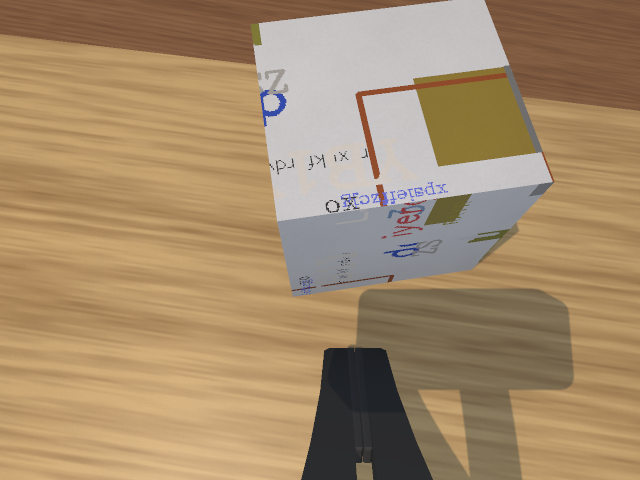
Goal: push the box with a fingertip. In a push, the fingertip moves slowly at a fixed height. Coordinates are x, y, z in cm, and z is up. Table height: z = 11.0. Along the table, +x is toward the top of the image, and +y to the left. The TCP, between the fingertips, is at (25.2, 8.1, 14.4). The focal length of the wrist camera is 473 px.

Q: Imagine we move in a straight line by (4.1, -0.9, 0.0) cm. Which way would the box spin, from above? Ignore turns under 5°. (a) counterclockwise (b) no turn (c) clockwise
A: b
